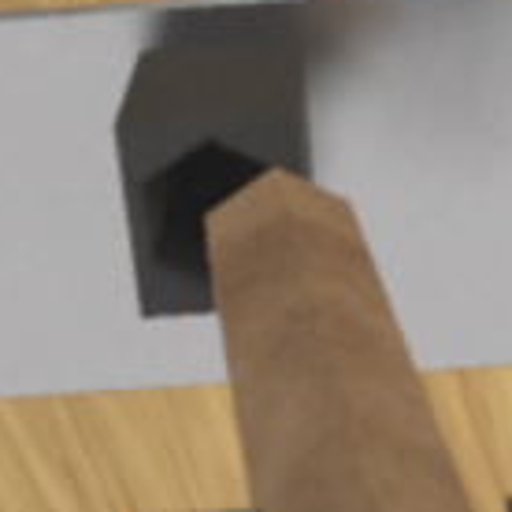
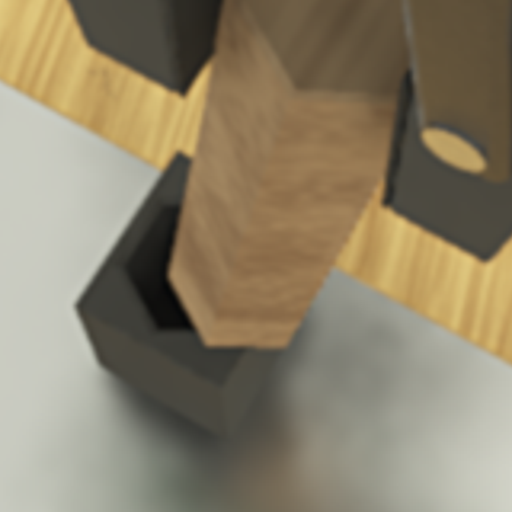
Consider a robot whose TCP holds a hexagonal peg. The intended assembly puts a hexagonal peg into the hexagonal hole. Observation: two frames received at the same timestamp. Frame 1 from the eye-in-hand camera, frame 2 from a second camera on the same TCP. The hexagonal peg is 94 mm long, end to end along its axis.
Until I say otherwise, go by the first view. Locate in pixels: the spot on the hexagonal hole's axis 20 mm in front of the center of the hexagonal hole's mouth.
(207, 283)
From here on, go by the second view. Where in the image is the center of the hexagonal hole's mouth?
(198, 265)
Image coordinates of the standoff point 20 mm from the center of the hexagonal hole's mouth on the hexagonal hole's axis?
(190, 216)
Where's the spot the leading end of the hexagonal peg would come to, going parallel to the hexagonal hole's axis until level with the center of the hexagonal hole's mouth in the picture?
(248, 298)
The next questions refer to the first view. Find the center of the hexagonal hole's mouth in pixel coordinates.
(216, 220)
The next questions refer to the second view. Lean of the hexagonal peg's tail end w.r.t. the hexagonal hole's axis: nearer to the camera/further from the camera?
Nearer
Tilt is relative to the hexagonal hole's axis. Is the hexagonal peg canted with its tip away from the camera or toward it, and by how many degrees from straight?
Tip away from the camera, 4°
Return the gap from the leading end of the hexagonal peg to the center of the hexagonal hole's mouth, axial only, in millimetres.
8.5 mm
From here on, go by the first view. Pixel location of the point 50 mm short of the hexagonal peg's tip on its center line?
(332, 434)
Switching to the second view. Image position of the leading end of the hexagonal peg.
(247, 280)
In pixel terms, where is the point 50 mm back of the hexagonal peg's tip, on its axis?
(291, 164)
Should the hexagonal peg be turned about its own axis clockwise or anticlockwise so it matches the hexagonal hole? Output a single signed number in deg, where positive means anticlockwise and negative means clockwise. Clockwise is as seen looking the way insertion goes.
0
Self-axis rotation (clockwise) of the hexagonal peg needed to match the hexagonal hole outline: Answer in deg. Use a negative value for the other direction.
0
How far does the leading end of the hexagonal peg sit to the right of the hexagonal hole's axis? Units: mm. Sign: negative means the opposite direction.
6.2
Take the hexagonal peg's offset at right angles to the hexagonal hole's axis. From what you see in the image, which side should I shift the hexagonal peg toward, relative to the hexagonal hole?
The left
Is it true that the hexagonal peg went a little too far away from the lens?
No
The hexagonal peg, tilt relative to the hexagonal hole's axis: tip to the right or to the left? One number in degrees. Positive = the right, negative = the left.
-6
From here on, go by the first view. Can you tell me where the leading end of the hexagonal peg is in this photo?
(280, 245)
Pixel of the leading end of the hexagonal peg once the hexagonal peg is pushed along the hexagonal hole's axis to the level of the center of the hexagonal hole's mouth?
(282, 220)
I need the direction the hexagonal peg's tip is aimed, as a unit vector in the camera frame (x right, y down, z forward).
[-0.10, -0.52, 0.85]
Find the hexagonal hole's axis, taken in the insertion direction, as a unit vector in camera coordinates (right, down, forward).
[0.02, -0.54, 0.84]
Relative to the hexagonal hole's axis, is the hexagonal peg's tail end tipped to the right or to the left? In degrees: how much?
Right, 7 degrees
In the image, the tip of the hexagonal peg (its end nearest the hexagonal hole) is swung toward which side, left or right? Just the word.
left
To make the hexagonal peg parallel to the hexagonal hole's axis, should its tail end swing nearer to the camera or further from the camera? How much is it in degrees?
Further, 2 degrees
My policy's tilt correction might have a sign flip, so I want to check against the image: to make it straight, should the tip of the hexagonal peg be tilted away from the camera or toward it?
The tip should be tilted toward the camera.
